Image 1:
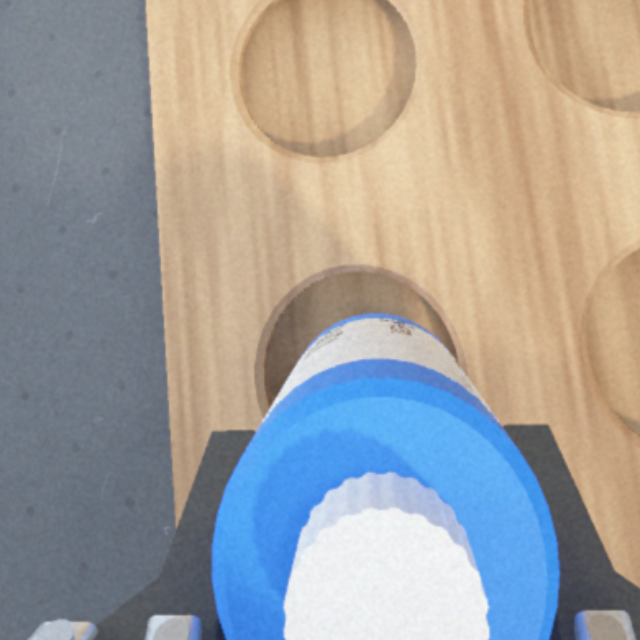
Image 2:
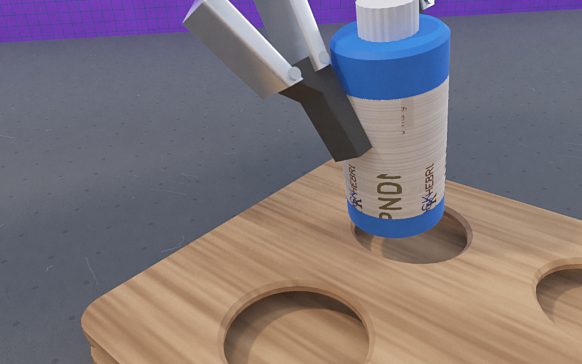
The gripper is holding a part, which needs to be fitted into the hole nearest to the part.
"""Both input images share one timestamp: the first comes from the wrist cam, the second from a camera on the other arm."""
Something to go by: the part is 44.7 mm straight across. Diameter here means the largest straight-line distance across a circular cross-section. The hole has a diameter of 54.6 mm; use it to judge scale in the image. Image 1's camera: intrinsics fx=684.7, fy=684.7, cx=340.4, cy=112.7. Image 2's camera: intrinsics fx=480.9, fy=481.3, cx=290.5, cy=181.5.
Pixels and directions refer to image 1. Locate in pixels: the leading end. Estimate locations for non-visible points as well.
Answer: [377, 405]

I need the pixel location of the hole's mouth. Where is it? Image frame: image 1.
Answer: [357, 375]

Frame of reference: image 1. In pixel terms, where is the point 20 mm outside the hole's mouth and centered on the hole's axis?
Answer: [342, 391]

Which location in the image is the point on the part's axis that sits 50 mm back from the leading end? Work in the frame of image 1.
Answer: [380, 471]

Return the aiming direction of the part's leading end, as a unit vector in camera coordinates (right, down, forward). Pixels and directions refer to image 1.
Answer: [0.04, 0.18, 0.98]

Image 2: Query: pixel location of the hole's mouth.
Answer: [410, 226]

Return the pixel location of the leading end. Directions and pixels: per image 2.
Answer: [395, 209]

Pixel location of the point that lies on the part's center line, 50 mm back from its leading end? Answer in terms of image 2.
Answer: [391, 116]

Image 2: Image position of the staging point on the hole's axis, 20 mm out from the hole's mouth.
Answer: [413, 191]

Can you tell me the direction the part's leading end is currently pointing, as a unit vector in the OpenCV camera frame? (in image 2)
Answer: [0.15, 0.80, 0.57]

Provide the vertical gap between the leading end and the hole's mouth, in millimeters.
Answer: 11.3 mm

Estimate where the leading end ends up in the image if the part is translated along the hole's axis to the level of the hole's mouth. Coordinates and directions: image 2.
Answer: [393, 228]

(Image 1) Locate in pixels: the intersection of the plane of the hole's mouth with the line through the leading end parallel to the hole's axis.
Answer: [384, 395]

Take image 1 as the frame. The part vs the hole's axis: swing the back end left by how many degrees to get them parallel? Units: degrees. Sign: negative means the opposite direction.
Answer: 9.6

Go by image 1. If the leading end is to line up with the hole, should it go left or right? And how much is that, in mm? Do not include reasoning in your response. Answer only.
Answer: left, 7.2 mm

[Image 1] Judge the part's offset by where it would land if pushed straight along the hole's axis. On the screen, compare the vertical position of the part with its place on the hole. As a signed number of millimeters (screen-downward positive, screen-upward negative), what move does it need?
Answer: -4.6 mm

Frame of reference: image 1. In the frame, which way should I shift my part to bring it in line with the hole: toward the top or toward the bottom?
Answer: top

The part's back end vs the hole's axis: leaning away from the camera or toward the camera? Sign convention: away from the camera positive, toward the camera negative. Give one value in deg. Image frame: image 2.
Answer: -8.2
